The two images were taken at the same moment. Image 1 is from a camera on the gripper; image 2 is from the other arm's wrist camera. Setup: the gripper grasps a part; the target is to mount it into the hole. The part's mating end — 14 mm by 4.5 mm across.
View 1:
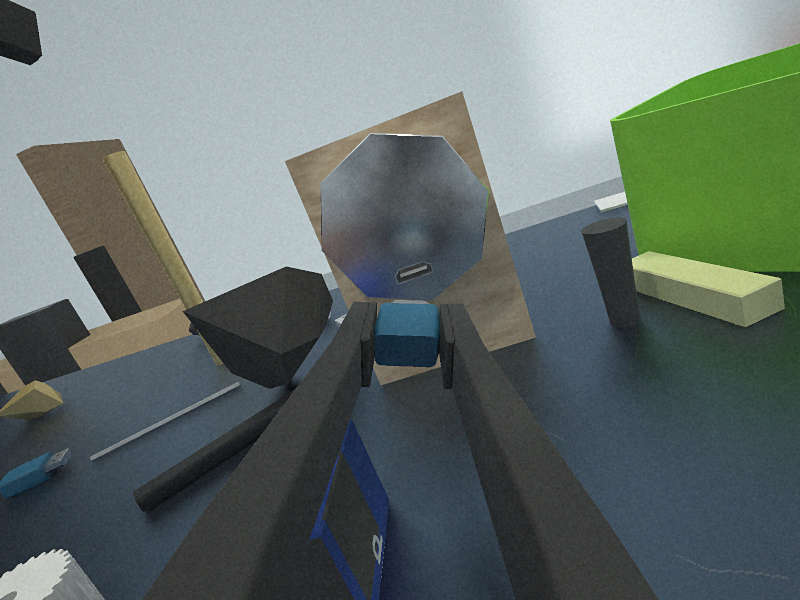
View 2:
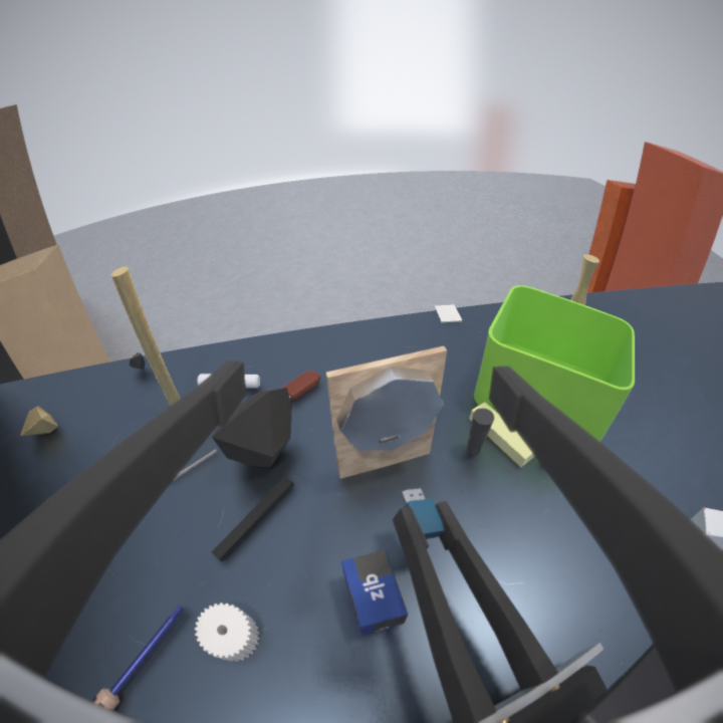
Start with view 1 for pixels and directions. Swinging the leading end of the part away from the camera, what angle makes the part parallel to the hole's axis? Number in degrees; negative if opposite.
1
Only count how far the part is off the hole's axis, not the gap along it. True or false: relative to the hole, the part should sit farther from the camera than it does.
True
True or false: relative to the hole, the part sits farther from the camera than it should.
False
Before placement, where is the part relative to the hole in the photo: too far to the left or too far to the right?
It's too far to the left.
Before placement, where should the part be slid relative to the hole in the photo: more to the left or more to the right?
It should be slid more to the right.
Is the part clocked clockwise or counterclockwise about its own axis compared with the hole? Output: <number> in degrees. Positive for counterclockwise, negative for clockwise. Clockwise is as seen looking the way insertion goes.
-21
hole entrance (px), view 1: [413, 271]
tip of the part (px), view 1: [410, 306]
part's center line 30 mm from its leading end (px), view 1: [405, 350]
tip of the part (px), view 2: [412, 490]
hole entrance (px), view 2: [388, 439]
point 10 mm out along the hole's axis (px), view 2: [394, 450]
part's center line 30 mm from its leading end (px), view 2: [429, 534]
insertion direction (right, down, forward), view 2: [-0.29, -0.63, 0.72]
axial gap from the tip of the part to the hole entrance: 41.8 mm
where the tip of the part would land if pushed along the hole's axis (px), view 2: [388, 438]
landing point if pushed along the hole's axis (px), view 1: [411, 269]
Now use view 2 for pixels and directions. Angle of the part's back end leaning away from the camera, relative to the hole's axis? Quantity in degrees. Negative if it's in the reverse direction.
0
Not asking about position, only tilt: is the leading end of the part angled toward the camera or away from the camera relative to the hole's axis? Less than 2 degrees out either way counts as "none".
none
